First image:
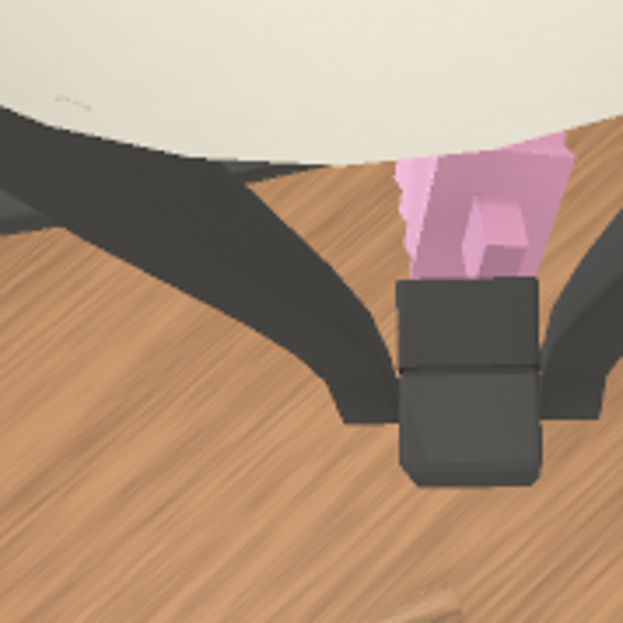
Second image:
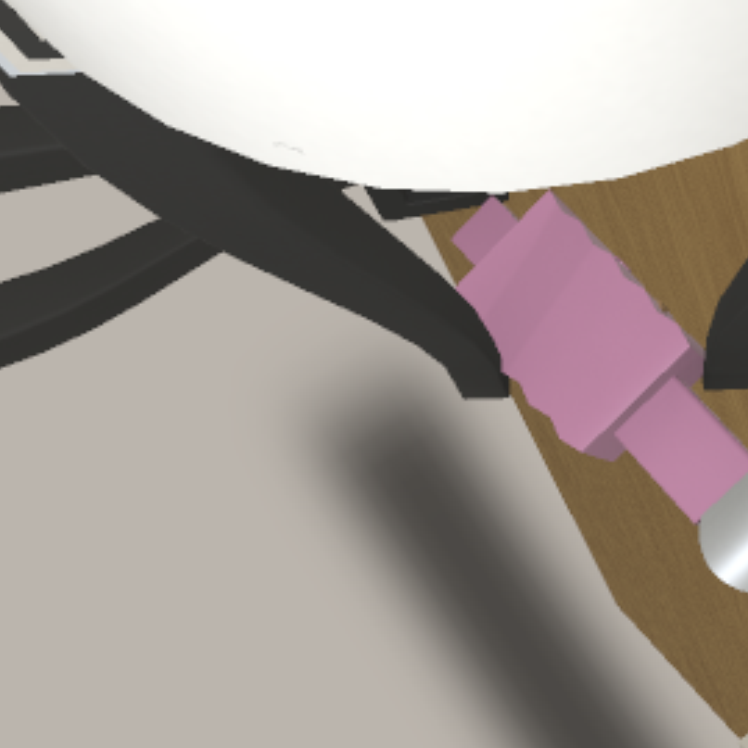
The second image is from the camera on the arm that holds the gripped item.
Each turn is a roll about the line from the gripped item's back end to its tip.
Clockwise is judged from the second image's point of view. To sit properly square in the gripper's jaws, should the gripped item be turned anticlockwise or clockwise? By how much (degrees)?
18° clockwise
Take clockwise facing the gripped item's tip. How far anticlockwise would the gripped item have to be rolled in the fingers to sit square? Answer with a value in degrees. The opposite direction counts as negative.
18
